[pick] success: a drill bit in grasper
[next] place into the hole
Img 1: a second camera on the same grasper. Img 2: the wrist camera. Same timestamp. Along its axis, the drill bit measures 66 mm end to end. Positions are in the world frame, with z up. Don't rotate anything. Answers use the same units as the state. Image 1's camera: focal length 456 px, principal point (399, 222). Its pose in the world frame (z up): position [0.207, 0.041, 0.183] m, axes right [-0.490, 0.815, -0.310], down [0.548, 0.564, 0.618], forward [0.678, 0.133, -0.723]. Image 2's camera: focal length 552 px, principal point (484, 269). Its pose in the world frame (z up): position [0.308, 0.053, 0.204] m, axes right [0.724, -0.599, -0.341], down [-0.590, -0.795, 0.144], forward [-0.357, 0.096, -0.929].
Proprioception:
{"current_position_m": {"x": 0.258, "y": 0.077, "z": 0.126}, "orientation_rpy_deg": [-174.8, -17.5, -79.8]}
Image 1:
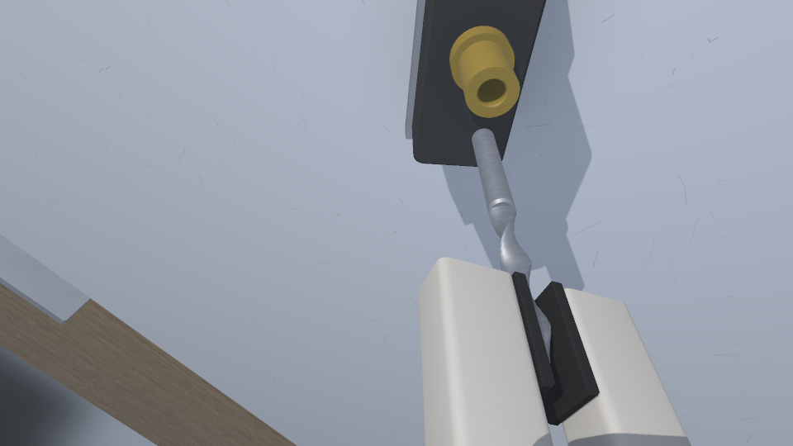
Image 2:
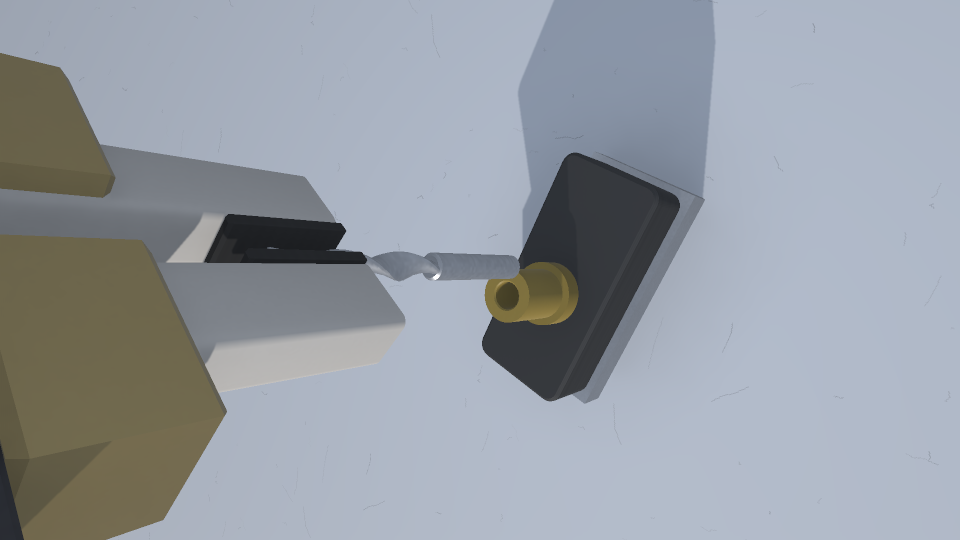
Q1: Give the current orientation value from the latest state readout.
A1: [-174.8, -17.5, -79.8]
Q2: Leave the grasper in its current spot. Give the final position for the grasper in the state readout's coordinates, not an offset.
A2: {"x": 0.258, "y": 0.077, "z": 0.126}
